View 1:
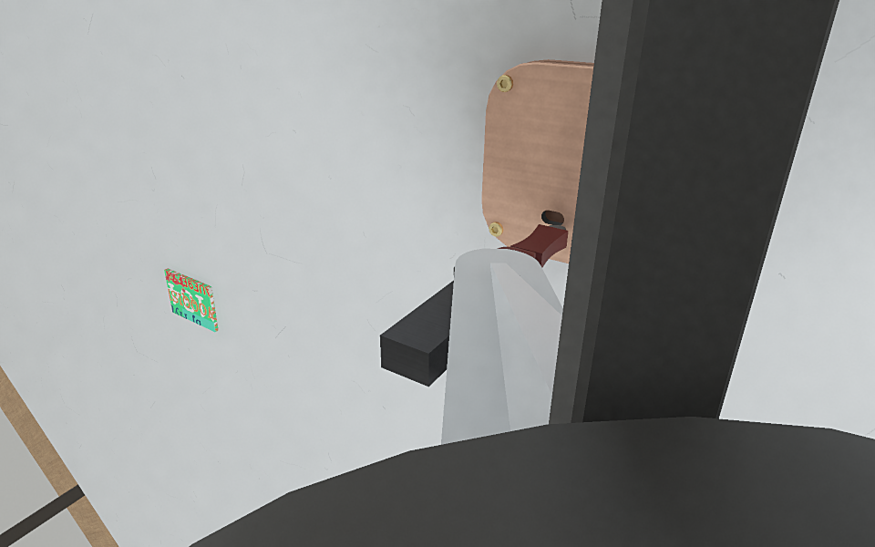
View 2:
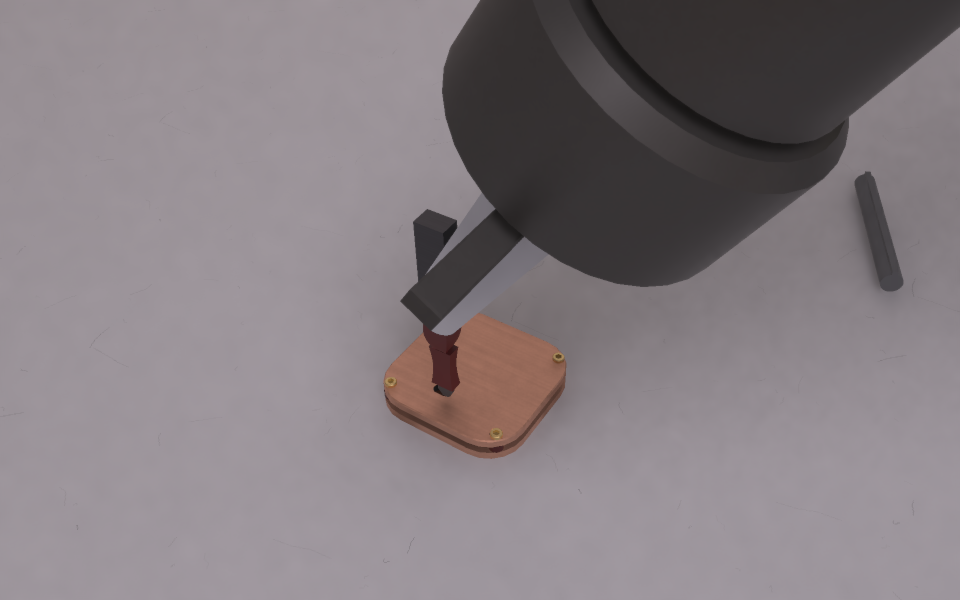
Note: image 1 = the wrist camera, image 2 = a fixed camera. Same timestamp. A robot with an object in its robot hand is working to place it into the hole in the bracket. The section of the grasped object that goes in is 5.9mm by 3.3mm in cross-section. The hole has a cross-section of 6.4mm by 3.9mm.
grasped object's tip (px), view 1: (560, 228)
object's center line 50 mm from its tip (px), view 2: (438, 277)
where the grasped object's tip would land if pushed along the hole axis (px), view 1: (562, 226)
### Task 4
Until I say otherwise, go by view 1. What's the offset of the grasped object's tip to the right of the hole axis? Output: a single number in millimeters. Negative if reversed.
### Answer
3.0
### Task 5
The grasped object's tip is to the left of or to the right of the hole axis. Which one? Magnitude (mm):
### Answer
right, 3.0 mm
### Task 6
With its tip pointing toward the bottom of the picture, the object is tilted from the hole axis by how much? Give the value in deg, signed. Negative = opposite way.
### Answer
-1
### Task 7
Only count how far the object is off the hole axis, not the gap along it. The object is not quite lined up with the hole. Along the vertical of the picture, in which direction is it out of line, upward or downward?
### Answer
Downward
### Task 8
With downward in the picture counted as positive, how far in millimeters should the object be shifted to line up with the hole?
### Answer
-1.9 mm
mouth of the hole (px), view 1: (552, 218)
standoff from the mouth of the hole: 1.5 mm
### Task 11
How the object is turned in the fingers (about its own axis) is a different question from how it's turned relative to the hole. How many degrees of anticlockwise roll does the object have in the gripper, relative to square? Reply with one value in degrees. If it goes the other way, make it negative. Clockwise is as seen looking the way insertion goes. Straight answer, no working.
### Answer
0
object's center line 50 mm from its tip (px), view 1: (464, 309)
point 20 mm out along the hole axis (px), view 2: (440, 346)
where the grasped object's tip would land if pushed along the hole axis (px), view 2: (446, 397)
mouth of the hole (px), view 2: (442, 390)
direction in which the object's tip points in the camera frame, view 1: [0.54, -0.38, 0.75]
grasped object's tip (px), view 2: (446, 394)
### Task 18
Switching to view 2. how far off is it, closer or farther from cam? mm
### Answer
closer, 3.3 mm
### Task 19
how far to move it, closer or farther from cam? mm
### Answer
farther, 3.3 mm
